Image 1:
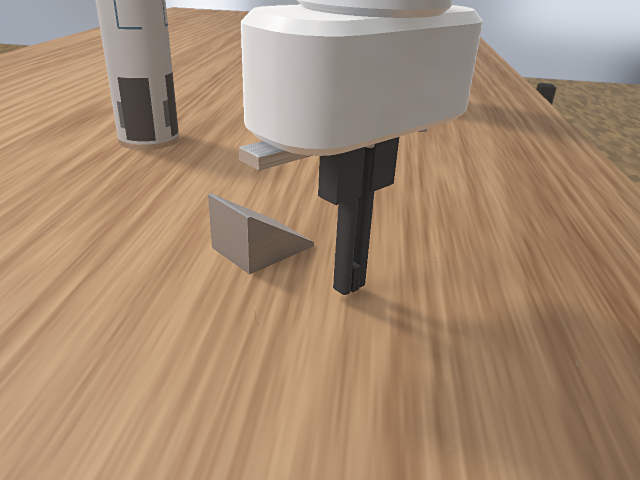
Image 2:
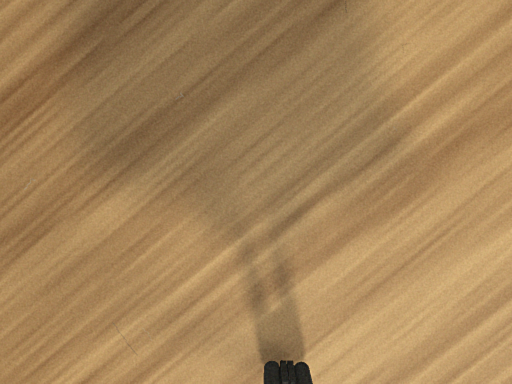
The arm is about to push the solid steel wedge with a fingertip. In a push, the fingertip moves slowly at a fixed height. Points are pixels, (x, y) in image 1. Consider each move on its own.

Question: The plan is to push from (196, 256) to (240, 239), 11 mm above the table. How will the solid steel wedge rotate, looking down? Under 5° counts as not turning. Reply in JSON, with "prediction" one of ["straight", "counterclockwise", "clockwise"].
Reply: {"prediction": "straight"}

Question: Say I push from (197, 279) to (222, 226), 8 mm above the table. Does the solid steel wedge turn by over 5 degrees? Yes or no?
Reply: Yes

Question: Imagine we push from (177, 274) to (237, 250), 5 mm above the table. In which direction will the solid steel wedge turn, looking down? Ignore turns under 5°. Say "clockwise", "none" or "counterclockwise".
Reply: none

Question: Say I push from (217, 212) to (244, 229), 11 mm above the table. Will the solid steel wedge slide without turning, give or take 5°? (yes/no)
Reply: yes

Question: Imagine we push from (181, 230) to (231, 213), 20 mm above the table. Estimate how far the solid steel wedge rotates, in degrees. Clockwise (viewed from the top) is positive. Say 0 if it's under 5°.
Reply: 35

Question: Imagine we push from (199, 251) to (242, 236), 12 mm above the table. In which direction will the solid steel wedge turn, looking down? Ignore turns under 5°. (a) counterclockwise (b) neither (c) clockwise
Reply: b

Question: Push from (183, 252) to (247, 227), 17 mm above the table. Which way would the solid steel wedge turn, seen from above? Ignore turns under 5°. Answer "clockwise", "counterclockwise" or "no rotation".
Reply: no rotation

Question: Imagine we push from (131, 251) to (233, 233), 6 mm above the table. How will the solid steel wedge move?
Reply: It slides, and turns clockwise by about 30° (seen from above).

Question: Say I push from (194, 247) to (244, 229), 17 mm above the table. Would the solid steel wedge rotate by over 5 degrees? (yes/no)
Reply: no
